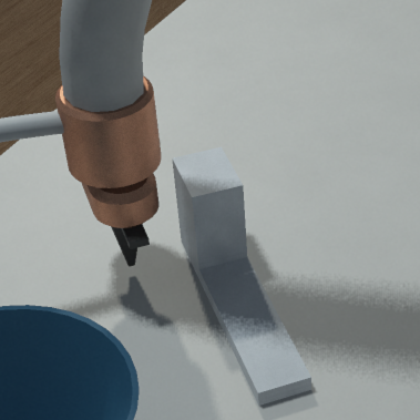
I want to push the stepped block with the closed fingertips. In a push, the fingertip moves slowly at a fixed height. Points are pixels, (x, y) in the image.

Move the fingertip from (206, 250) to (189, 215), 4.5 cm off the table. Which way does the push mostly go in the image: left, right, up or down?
up

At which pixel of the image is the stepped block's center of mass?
(222, 245)

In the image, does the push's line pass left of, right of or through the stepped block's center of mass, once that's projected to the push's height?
Left of it

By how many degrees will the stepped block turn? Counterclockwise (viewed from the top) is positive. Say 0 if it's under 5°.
-12
